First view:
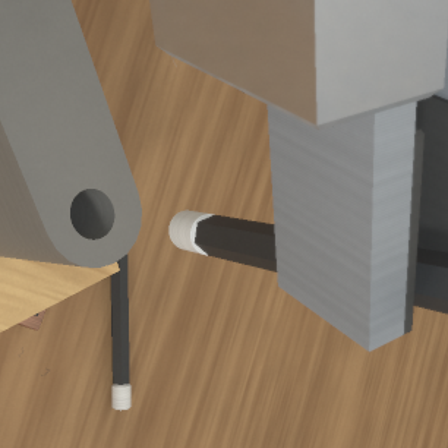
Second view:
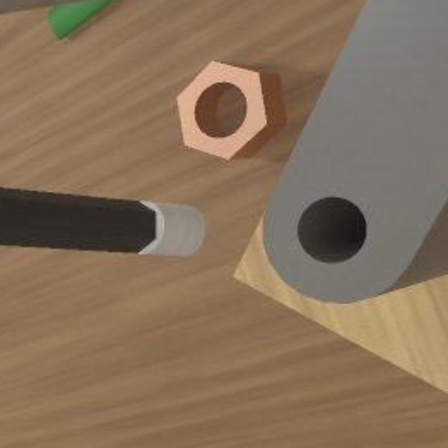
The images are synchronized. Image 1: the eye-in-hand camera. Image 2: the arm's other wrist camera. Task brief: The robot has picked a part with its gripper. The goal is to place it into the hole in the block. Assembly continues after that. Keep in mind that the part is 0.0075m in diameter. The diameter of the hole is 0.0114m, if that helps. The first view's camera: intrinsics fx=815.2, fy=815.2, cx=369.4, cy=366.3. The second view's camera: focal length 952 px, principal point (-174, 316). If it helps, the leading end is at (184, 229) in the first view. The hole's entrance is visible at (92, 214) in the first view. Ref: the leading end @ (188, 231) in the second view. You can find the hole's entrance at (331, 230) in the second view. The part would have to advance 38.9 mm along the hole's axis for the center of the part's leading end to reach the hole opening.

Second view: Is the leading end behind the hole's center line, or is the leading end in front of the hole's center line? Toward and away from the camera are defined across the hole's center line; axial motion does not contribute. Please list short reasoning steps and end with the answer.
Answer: The second view: leading end at (188, 231), hole at (331, 230)
The first view: leading end at (184, 229), hole at (92, 214)
Let g be the gap along the axis, d the offset away from the second view's camera, and s the offset downward in the second view
s ≈ -3.5 mm
In the second view it looks 18.5 mm out along the axis: 0.37 g + 0.93 d + 0.02 s = 18.5
In the first view it looks 16.7 mm out along the axis: 0.54 g - 0.43 d + 0.72 s = 16.7
Solving: g = 39.1 mm, d = 4.4 mm
Answer: behind
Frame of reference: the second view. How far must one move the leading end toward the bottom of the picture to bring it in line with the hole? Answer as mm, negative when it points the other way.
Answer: 3.5
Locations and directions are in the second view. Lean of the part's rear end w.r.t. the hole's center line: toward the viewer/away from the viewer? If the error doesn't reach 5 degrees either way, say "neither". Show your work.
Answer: Leading end at (188, 231)
30 mm back along its center line: (37, 219)
If it were straight, that would be at (68, 248)
The difference has a component of 30.1 px away from the viewer
At about 6.36 px/mm, that's 30.1 / 6.36 = 4.7 mm
Its rear end leans asin(4.7 / 30) = 9° that way, so its leading end points toward the viewer
Answer: away
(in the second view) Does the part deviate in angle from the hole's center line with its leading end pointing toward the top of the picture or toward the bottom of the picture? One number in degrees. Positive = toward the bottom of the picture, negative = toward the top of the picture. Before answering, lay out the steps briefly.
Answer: Leading end at (188, 231)
30 mm back along its center line: (37, 219)
If it were straight, that would be at (68, 248)
The difference has a component of 35.2 px toward the top of the picture
At about 7.68 px/mm, that's 35.2 / 7.68 = 4.6 mm
Its rear end leans asin(4.6 / 30) = 9° that way, so its leading end points toward the bottom of the picture
Answer: 9
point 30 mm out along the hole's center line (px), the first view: (177, 218)
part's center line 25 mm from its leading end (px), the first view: (252, 243)
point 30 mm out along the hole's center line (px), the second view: (248, 245)
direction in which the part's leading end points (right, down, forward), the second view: [0.86, 0.01, 0.51]
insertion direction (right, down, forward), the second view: [0.76, -0.13, 0.64]
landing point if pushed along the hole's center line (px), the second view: (302, 214)
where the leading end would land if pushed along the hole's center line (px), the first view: (71, 222)
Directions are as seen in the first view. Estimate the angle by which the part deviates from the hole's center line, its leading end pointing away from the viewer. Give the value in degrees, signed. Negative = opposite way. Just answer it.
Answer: 12
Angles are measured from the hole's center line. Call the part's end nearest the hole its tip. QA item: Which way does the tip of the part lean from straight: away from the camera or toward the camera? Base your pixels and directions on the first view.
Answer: The tip leans 12° away from the camera.
